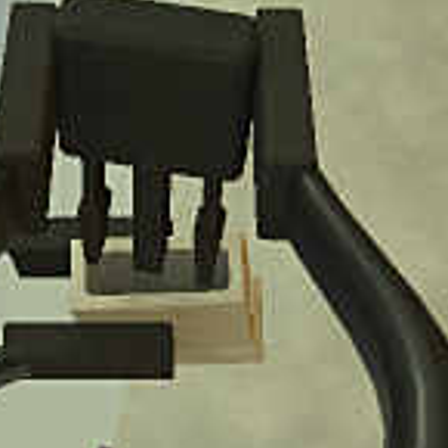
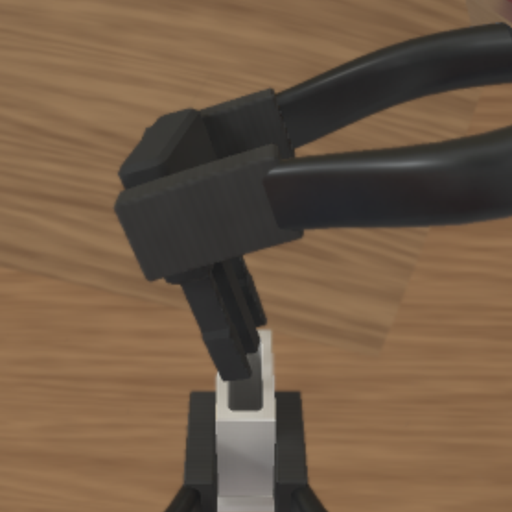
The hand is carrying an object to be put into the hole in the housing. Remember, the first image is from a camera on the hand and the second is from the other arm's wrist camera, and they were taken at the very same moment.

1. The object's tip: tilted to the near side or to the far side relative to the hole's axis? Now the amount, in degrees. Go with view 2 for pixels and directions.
7.7° to the near side
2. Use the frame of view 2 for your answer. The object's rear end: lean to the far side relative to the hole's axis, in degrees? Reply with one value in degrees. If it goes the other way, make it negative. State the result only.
7.7
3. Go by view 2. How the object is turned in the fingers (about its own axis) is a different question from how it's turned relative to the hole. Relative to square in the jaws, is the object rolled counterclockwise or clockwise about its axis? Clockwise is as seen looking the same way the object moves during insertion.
clockwise
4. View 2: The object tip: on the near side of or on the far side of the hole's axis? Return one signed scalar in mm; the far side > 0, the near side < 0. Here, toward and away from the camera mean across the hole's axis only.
-0.1
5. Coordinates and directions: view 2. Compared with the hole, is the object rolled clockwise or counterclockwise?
clockwise
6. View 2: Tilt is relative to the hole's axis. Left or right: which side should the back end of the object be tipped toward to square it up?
Right
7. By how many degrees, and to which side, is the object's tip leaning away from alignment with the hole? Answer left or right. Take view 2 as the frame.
18.3 degrees, right
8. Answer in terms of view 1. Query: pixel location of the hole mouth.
[156, 271]
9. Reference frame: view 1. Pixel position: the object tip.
[151, 259]
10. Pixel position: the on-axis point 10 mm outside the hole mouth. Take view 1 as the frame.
[148, 249]
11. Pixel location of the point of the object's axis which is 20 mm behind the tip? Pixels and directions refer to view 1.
[153, 167]
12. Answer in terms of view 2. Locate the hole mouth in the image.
[245, 371]
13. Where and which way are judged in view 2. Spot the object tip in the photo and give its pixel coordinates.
[245, 349]
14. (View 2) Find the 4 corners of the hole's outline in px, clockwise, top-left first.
[228, 335], [261, 335], [263, 411], [227, 411]
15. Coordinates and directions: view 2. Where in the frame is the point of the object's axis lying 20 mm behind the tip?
[211, 264]
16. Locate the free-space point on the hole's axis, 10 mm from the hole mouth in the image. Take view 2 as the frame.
[245, 334]
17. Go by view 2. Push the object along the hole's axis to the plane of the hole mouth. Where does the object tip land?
[245, 371]
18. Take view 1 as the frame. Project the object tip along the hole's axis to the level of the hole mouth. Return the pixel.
[155, 272]
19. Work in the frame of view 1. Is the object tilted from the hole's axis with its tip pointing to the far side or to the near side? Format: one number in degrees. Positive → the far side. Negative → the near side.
-15.2
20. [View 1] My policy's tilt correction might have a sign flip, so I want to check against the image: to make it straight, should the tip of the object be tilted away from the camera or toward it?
The tip should be tilted away from the camera.
